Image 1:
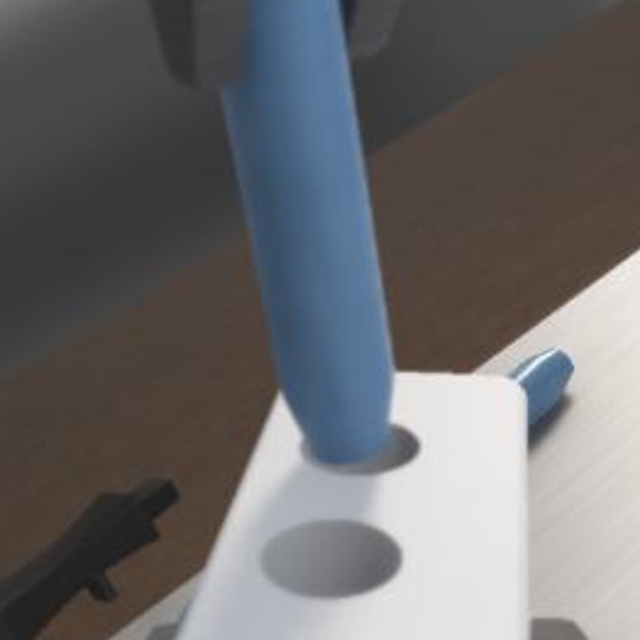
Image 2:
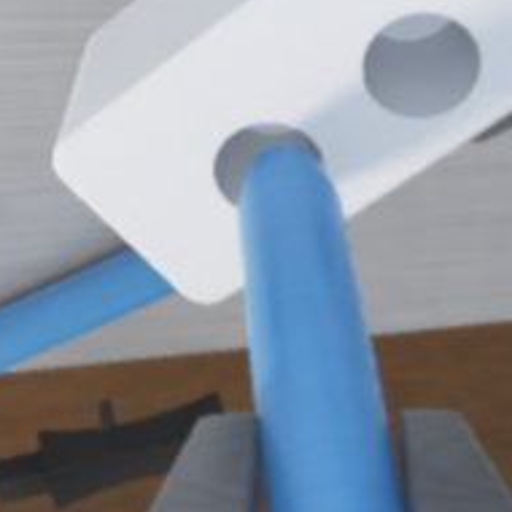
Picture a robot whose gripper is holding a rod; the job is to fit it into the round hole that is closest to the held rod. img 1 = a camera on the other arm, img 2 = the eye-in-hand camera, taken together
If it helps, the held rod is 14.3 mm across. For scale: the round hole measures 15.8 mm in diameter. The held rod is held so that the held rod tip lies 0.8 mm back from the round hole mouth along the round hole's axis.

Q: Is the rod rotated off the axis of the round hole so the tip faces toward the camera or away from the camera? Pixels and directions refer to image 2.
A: Toward

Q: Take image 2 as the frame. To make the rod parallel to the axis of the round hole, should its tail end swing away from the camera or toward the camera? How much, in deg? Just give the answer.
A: Toward, 5°

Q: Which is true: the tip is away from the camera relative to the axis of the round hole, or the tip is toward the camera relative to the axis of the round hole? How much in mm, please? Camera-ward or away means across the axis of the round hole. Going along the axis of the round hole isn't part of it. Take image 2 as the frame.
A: 0 mm

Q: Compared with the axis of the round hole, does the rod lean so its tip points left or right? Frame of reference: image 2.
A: Left

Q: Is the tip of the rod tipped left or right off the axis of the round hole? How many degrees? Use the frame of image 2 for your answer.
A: Left, 6°
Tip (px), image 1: (349, 445)
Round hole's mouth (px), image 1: (359, 445)
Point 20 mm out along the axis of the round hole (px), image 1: (357, 299)
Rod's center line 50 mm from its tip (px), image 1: (277, 40)
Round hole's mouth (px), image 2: (269, 171)
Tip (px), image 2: (283, 173)
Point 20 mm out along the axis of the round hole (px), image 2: (266, 254)
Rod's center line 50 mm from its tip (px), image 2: (325, 450)
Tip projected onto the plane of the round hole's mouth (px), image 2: (283, 170)
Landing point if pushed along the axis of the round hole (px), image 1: (349, 451)

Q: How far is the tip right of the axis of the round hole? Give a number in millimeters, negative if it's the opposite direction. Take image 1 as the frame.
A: -1

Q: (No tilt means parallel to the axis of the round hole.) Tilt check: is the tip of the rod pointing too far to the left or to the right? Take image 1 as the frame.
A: right

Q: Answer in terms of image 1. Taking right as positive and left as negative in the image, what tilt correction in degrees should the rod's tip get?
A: -8°
